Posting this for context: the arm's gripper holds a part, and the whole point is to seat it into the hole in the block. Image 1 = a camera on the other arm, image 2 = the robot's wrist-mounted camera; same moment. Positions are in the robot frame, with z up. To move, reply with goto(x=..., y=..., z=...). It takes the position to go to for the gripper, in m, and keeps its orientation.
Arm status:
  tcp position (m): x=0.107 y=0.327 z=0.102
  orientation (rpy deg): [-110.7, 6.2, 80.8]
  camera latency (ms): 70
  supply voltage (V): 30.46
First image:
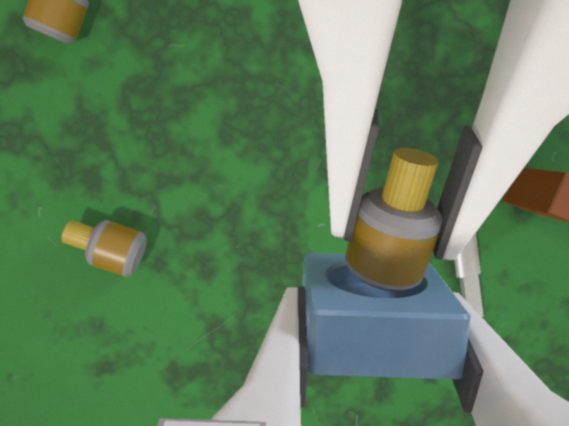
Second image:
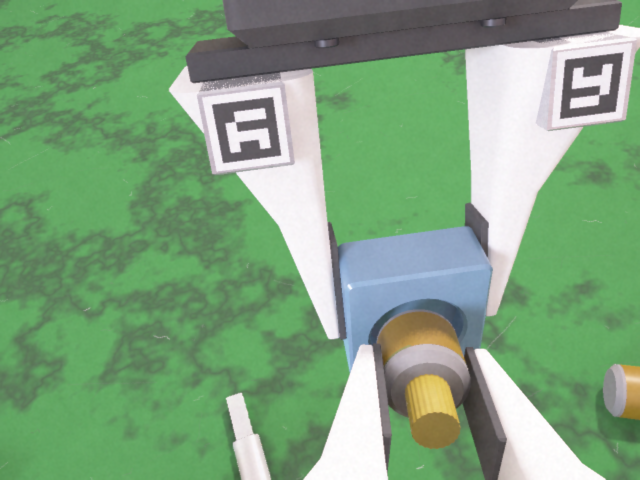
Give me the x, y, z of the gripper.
x=0.107 y=0.327 z=0.102
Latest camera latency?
70 ms
